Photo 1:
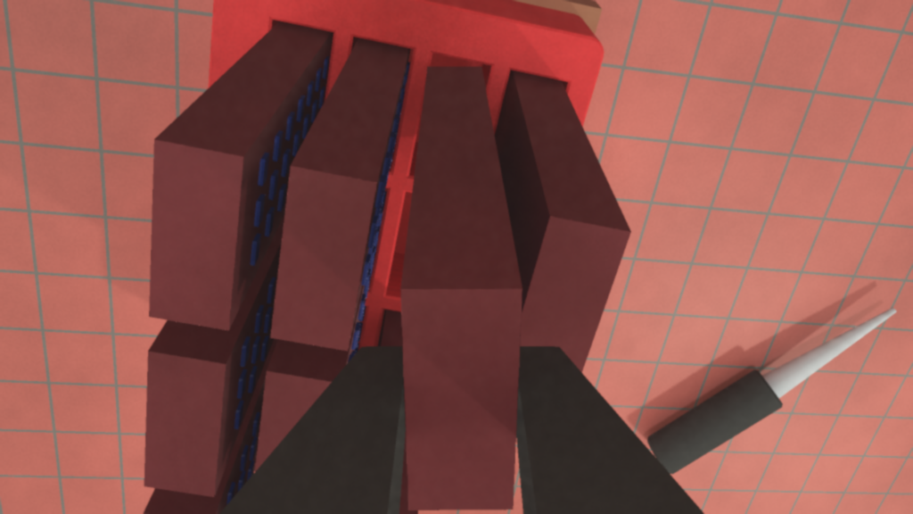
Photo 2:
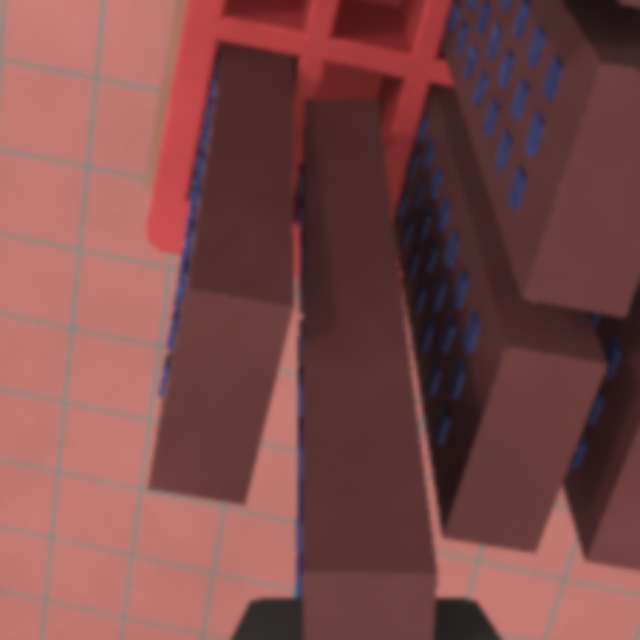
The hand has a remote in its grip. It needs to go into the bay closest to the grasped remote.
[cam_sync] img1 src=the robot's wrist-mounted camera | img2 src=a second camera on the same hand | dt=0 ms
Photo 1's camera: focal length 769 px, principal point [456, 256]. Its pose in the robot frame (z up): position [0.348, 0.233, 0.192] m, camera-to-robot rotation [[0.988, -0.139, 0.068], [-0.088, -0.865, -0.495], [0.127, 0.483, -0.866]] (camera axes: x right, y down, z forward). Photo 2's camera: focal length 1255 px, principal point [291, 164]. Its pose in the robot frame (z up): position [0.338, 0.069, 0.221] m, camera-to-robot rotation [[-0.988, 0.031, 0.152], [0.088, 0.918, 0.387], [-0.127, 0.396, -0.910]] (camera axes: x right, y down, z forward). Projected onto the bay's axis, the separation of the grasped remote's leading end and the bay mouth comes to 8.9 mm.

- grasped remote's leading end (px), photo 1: [454, 129]
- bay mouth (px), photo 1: [448, 123]
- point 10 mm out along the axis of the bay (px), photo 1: [448, 135]
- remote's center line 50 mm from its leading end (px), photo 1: [456, 202]
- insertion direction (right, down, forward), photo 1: [0.00, -0.46, 0.89]
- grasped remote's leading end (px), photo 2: [339, 177]
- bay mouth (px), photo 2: [345, 151]
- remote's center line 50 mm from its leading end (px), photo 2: [347, 328]
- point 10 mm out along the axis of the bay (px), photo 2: [347, 174]
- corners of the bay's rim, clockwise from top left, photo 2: [325, 63], [405, 79], [364, 234], [288, 220]
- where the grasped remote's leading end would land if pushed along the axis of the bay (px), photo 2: [337, 157]
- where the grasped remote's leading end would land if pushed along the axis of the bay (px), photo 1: [454, 119]

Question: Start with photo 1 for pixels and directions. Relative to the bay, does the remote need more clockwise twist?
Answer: Yes.

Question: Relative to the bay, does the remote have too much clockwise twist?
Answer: No.

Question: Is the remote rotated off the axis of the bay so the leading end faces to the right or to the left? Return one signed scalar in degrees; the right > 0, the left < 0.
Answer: 0

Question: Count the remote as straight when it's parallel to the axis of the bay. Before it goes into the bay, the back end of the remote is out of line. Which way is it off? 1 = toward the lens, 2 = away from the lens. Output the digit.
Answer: 1

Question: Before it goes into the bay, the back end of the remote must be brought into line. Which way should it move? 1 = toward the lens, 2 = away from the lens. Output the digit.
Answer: 2

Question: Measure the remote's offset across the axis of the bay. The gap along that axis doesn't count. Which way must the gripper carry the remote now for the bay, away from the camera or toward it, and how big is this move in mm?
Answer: Away from the camera, 1 mm.
